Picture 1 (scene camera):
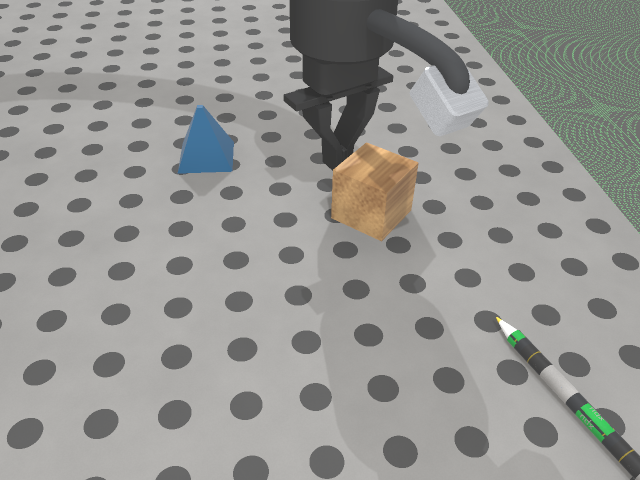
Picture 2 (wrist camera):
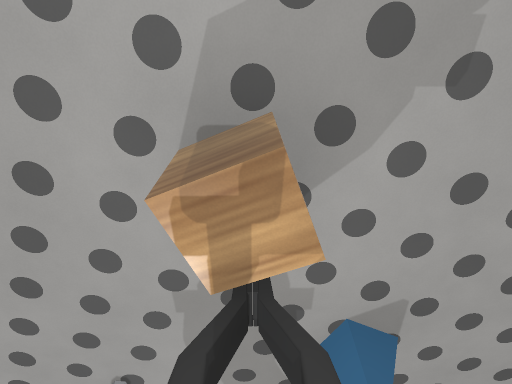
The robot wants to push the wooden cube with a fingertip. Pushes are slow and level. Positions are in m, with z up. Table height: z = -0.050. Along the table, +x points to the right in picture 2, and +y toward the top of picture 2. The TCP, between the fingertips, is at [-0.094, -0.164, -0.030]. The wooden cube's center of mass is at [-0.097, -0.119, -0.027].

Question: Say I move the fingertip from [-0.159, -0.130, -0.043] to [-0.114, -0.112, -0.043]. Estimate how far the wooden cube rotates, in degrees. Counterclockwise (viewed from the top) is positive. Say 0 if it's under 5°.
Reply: -26
